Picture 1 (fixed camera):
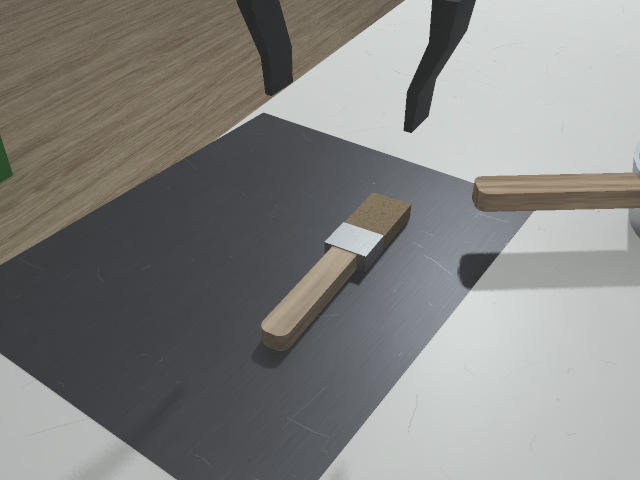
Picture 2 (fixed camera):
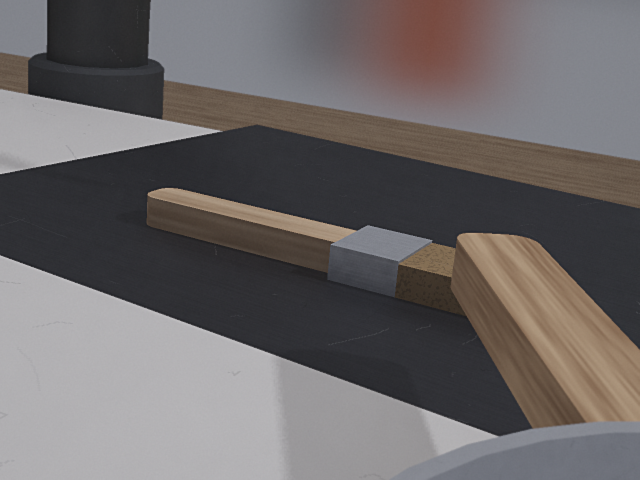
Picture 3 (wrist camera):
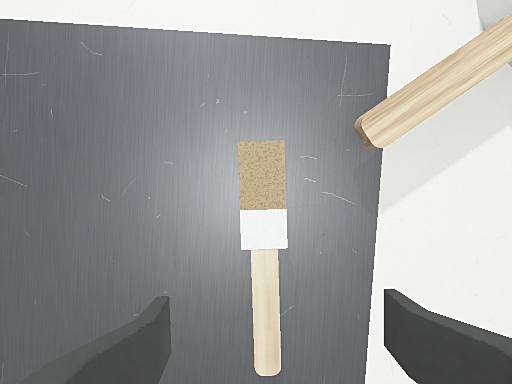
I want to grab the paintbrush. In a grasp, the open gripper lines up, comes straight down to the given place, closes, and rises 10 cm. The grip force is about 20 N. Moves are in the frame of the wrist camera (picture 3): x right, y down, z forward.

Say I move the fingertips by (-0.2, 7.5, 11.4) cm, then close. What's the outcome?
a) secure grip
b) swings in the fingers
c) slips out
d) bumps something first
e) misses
a

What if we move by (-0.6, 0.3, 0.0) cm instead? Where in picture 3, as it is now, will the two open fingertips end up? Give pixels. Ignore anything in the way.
(154, 331) and (368, 324)

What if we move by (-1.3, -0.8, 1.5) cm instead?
(147, 293) and (340, 286)

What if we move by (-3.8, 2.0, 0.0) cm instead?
(70, 378) and (285, 370)

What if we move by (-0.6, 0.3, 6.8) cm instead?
(187, 286) and (330, 281)

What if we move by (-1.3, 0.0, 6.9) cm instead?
(175, 280) and (317, 275)

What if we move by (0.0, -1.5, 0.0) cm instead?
(170, 285) and (383, 278)

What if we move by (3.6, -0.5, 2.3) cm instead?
(265, 294) and (447, 288)

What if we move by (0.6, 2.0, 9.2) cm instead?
(214, 303) and (342, 299)
